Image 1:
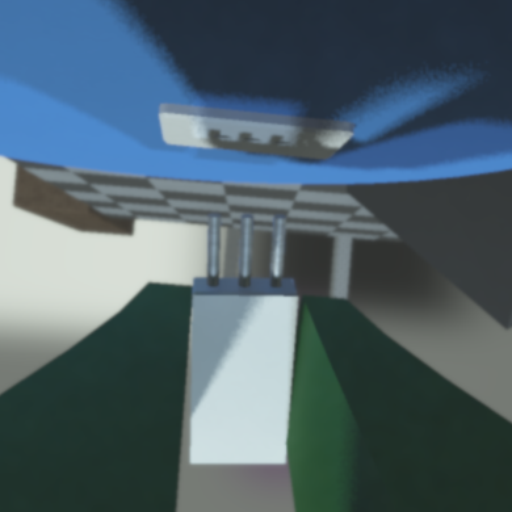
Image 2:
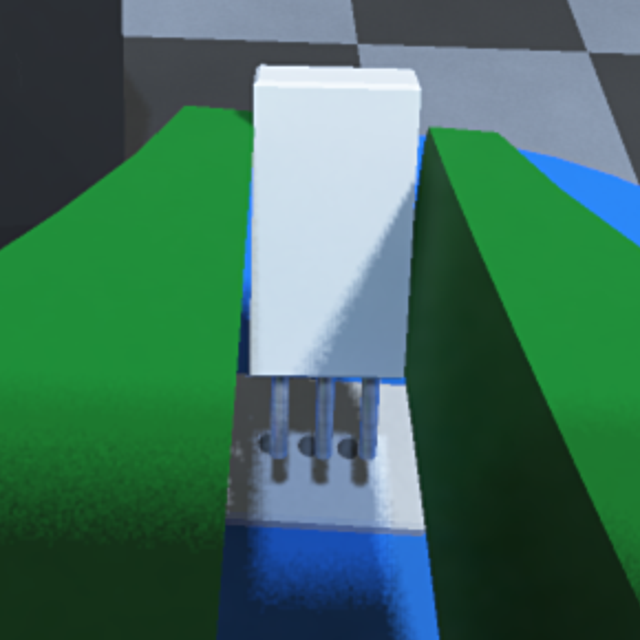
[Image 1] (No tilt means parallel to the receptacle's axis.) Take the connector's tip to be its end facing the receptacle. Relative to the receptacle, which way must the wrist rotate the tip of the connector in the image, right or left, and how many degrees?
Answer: Right, 2 degrees
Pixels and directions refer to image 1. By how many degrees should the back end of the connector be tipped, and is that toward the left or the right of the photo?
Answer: 2°, toward the left.
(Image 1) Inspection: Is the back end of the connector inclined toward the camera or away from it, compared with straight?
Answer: The back end is inclined 25° away from the camera.
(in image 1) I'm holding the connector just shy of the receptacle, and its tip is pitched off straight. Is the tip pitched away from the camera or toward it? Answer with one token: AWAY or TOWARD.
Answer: TOWARD
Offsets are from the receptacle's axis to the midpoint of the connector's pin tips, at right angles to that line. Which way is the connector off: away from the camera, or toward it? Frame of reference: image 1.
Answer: toward
